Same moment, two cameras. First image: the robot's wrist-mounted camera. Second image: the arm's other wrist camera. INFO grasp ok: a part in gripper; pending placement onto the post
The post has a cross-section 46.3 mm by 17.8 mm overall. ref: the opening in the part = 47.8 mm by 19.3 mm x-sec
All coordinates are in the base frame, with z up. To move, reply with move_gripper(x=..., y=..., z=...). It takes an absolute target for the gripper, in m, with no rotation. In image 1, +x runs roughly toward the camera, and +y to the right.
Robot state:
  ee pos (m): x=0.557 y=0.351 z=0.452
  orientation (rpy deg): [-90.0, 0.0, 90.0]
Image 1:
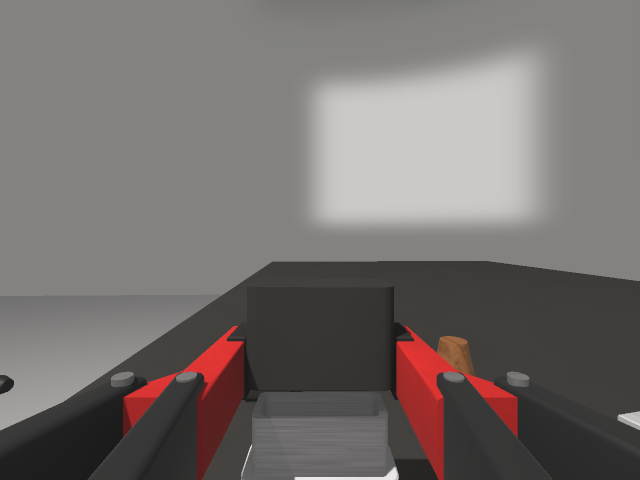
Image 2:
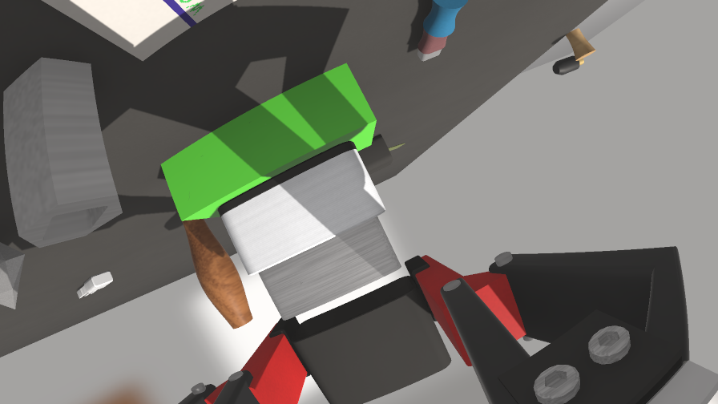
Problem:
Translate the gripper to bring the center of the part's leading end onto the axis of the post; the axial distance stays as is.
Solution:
move_gripper(x=0.559, y=0.351, z=0.452)

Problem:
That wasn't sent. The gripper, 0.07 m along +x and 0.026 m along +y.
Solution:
move_gripper(x=0.627, y=0.377, z=0.452)
